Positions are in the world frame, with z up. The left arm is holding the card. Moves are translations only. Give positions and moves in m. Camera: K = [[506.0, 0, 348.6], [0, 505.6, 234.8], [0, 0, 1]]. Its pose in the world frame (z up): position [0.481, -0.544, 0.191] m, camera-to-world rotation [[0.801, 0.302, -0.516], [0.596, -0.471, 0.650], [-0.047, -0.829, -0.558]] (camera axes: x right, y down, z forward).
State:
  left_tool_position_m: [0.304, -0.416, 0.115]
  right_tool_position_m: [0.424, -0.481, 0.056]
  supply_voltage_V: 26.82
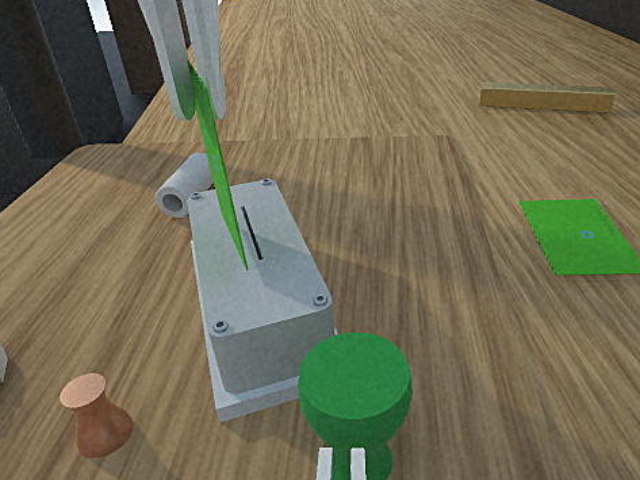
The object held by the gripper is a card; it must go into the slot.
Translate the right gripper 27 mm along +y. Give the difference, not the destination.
[0.000, 0.027, 0.000]
